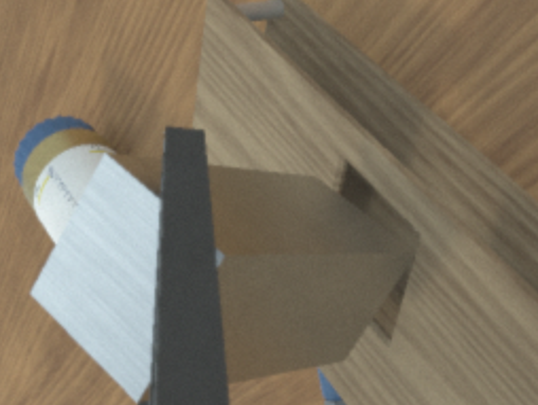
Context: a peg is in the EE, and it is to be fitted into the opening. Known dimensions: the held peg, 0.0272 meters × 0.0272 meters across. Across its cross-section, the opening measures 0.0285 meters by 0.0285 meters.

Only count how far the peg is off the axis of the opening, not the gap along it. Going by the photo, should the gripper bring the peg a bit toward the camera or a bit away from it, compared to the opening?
A bit away from the camera, 4 mm.
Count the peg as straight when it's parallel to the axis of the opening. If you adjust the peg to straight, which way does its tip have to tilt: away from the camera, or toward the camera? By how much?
Toward the camera, 32.9 degrees
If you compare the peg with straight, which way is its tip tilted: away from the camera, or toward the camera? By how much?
Away from the camera, 32.9 degrees
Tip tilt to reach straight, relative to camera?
32.9° toward the camera.
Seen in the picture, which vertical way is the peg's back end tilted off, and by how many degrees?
Up, 5.2°
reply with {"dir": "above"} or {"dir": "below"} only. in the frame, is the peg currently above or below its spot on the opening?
{"dir": "below"}
